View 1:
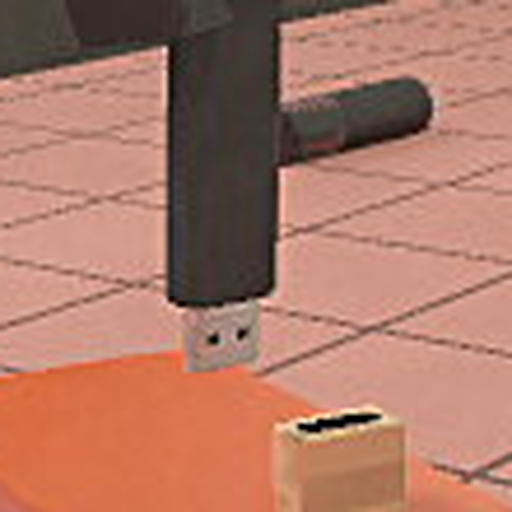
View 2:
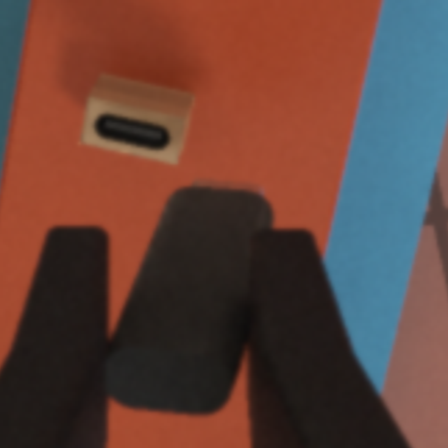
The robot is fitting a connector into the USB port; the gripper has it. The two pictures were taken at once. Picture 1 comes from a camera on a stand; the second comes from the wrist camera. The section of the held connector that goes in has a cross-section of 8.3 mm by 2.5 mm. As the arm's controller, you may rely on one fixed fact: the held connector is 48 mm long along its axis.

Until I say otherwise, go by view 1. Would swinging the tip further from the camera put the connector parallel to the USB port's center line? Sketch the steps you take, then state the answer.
If it were straight, the connector would be seen about 73° from end-on
It's seen about 72° from end-on
Its back end leans 73 - 72 = 1° nearer to the camera, so its tip points further from the camera
Final answer: No
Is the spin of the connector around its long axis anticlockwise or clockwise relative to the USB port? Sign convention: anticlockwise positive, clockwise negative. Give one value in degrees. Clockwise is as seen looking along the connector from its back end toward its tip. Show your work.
Across its tip, its midline runs from [185, 374] to [253, 359]
Matched to the USB port, that would run from [181, 372] to [257, 360]
So it's rolled about 9° anticlockwise
Final answer: 9
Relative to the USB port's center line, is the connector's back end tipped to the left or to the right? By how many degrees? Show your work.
Tip at [219, 366]
30 mm back along its center line: [224, 56]
If it were straight, that would be at [214, 55]
The difference has a component of 10.3 px to the right
At about 10.71 px/mm, that's 10.3 / 10.71 = 1.0 mm
Its back end leans asin(1.0 / 30) = 2° that way, so its tip points to the left
Final answer: Right, 2 degrees
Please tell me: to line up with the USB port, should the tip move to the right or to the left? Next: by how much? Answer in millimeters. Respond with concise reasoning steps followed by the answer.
Tip at [219, 366], USB port at [339, 422]
Gap along the axis ≈ 7.0 mm
Pushed straight in, it lands at [221, 438]
Its miss has a component of 118.2 px to the left
Scale that way ≈ 10.36 px/mm
Offset = 118.2 / 10.36 = 11.4 mm
Final answer: Right, 11.4 mm
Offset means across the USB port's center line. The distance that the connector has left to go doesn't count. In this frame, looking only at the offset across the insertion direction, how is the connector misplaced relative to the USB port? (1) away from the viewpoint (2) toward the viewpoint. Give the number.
2
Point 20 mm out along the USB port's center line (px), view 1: [337, 221]
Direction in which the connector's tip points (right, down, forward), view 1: [-0.02, 0.99, 0.16]
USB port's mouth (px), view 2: [132, 132]
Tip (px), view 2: [226, 191]
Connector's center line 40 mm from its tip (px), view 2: [179, 342]
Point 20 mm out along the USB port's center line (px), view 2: [102, 197]
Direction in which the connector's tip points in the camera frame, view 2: [0.18, -0.20, 0.96]
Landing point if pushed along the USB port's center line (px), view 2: [232, 168]
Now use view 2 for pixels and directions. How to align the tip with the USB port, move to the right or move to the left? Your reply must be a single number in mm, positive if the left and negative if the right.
12.3
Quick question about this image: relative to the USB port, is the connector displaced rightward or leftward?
It's displaced rightward.
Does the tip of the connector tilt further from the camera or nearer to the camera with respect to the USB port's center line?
Further
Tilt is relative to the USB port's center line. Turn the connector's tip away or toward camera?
toward
